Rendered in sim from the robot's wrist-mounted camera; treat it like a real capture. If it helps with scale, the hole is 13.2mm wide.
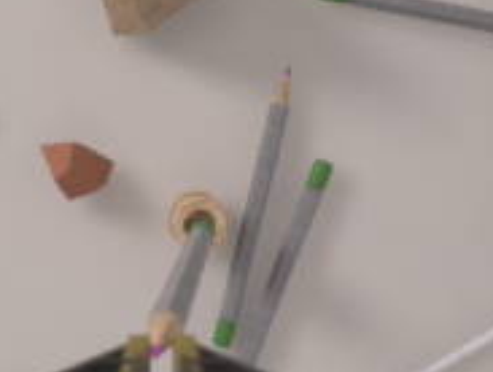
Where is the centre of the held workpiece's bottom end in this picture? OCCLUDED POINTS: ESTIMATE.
(203, 231)
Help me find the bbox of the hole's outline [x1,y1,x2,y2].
[184, 210, 216, 242]
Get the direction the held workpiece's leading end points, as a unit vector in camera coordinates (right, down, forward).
[0.13, -0.20, 0.97]
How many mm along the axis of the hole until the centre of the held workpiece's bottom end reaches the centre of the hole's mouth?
Unclear from nearly end-on: probably 14 to 44 mm. A look from the side would settle it.
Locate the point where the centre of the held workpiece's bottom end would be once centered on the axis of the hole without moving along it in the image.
(203, 231)
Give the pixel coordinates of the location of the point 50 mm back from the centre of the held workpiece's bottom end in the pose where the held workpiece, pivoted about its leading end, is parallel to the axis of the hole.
(212, 247)
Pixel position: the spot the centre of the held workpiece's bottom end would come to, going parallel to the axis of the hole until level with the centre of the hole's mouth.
(200, 225)
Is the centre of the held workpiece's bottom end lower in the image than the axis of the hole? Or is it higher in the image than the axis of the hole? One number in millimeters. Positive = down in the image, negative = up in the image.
-0.2
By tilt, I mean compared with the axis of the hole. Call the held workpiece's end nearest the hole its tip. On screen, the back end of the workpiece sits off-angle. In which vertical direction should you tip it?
Up
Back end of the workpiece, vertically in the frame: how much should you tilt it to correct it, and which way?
5°, up
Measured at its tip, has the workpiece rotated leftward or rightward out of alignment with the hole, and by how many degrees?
Rightward, 7°
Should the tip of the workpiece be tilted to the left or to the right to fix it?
The tip should be tilted to the left.
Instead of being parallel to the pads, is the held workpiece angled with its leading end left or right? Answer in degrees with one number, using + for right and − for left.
7
